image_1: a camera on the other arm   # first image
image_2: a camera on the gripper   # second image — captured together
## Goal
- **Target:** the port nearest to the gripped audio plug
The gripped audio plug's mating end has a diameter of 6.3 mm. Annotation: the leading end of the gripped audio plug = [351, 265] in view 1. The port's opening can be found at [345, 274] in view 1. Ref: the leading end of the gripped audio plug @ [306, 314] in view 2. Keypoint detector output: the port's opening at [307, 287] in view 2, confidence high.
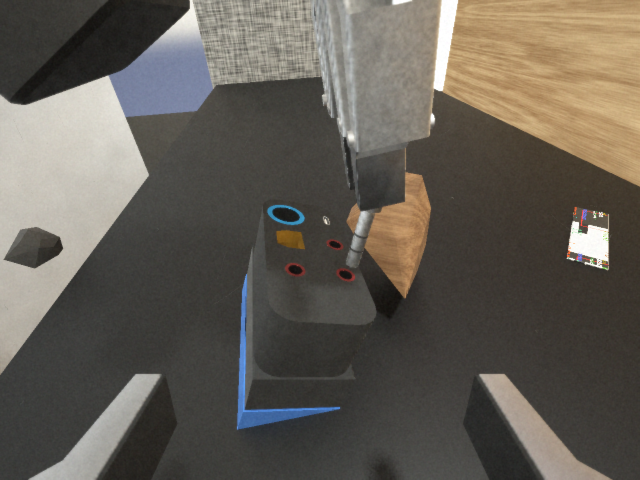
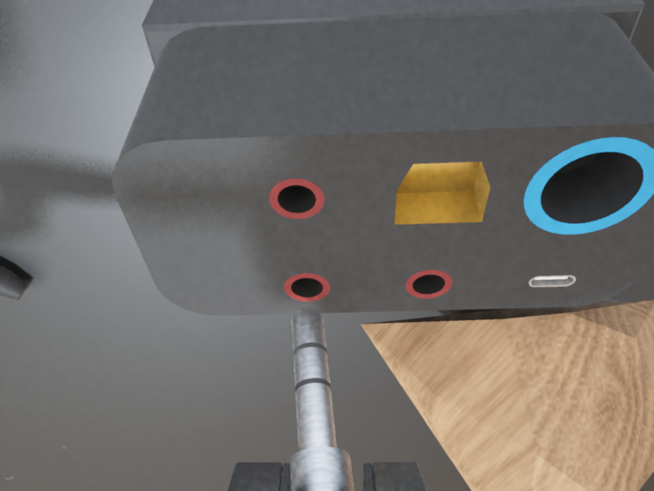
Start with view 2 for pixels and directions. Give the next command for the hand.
Tilt the gripped audio plug's back end 5 degrees left and 3 degrees away from the camera, pivoting on its leading end. Shift the gripped audio plug 1 mm toward the camera. Then push it straight in.
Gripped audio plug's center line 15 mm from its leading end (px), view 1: [360, 238]
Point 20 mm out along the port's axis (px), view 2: [304, 374]
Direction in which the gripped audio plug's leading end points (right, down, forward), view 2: [-0.09, -0.71, 0.70]
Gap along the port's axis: 6 mm
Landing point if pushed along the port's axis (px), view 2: [307, 290]
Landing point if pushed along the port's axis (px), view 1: [347, 274]
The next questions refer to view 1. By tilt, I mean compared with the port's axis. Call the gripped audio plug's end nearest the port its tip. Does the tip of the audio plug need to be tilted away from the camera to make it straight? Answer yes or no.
yes
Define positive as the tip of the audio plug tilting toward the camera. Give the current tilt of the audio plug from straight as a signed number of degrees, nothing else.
4
